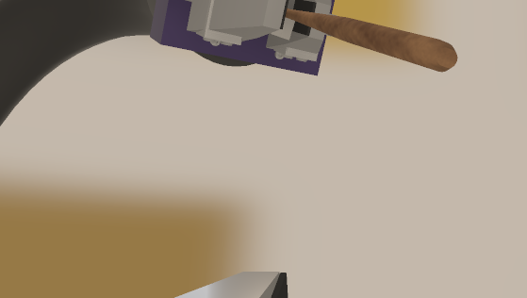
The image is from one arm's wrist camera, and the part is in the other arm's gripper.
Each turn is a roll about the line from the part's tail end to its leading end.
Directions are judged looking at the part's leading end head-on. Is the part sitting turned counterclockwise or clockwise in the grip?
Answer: clockwise
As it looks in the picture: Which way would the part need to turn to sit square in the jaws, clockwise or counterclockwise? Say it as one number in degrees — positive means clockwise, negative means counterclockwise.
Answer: -5
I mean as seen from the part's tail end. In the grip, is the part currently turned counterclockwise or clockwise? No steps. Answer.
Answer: counterclockwise
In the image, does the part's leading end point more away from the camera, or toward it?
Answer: toward
